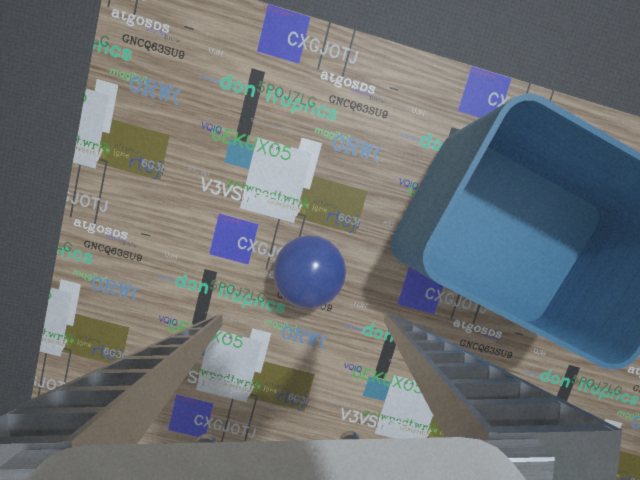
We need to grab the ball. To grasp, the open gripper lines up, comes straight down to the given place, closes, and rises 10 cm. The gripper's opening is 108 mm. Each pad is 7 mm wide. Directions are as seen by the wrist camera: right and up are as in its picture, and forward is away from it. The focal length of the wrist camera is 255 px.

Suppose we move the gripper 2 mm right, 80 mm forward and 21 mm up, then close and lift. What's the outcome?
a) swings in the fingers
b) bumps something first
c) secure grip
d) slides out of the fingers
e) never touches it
c

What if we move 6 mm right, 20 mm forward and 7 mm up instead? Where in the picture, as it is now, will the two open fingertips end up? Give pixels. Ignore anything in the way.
(240, 301) and (385, 299)

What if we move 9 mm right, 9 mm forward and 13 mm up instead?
(240, 296) and (394, 294)

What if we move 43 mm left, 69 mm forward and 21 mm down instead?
(204, 319) and (319, 317)

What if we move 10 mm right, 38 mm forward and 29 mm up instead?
(252, 270) and (384, 268)
